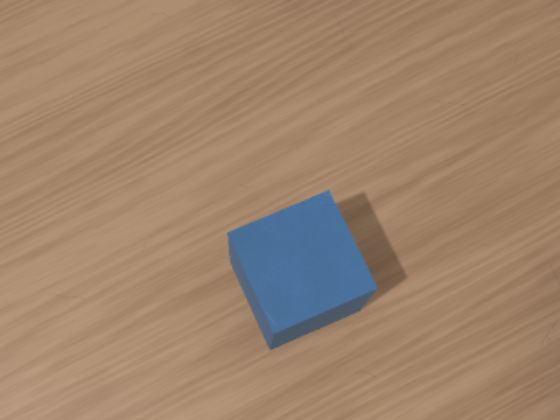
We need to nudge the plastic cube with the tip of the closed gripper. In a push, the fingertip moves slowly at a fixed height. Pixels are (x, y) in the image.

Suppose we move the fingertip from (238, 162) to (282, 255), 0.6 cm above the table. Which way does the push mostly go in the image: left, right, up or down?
down

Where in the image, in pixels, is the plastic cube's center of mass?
(297, 274)

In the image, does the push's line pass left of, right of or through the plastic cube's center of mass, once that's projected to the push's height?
Through it

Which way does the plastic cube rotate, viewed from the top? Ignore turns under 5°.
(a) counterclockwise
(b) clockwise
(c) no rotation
c
